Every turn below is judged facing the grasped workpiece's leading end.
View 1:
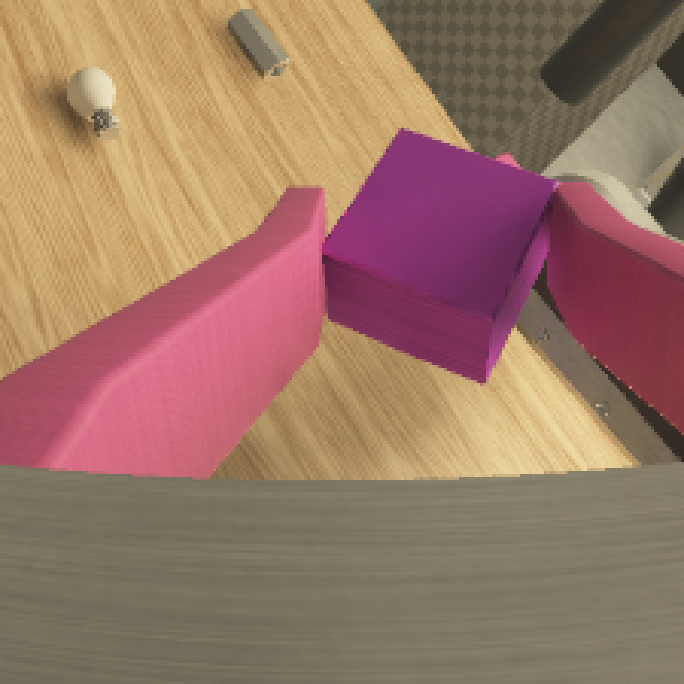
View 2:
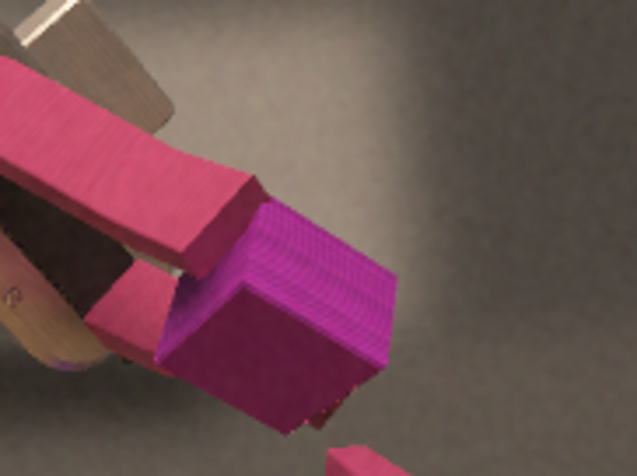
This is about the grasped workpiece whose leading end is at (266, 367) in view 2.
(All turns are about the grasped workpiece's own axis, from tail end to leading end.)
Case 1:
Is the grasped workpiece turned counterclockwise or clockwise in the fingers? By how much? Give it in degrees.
counterclockwise, 27°

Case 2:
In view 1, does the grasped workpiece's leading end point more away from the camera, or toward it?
away
